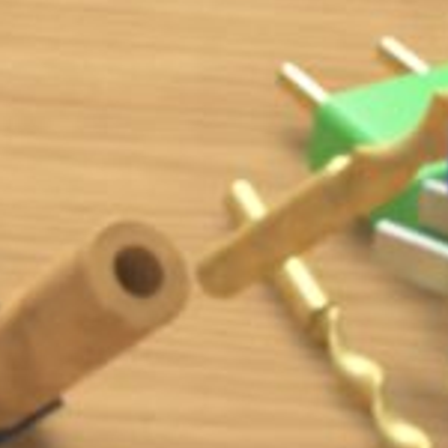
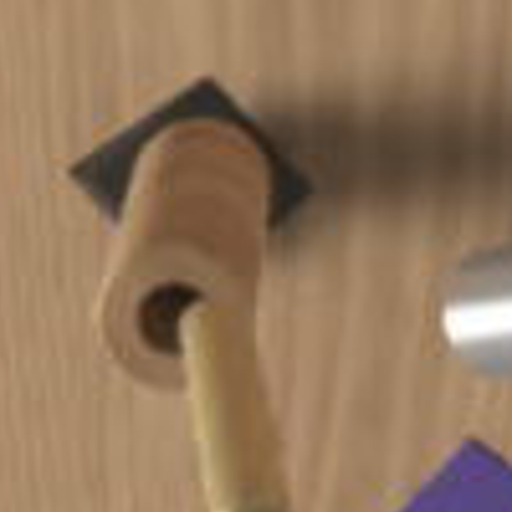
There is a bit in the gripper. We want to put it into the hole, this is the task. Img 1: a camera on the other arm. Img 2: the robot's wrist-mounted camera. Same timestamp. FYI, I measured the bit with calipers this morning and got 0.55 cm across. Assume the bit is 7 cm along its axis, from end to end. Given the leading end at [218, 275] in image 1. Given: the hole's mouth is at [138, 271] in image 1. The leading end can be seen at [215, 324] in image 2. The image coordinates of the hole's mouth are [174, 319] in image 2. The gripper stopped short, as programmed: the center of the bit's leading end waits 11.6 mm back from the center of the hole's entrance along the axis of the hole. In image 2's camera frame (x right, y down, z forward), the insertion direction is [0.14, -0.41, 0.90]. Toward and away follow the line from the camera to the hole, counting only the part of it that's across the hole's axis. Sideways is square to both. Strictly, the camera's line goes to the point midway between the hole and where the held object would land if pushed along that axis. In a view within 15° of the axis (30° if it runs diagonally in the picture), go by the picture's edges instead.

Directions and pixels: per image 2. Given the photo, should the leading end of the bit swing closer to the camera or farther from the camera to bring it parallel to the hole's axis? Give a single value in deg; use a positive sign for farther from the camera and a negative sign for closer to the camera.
6
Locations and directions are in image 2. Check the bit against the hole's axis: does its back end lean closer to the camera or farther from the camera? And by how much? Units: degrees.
6° farther
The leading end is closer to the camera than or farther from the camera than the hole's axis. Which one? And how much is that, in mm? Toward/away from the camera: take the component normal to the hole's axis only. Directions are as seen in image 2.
4.2 mm closer
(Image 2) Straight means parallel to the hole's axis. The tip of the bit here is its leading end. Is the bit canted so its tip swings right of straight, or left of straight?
Left
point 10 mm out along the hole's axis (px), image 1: [183, 238]
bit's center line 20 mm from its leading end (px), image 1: [300, 221]
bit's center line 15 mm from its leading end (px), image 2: [233, 416]
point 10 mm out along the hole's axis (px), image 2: [166, 360]
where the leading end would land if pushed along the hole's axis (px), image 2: [223, 278]
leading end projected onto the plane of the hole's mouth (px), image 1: [164, 311]
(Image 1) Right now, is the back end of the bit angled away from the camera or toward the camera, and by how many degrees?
Toward the camera, 11 degrees
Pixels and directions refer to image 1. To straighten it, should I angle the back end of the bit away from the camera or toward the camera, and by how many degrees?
Away from the camera, 11 degrees
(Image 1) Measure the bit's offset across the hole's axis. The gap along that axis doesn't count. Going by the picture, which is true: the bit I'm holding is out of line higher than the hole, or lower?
lower
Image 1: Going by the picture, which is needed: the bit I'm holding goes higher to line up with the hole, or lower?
higher
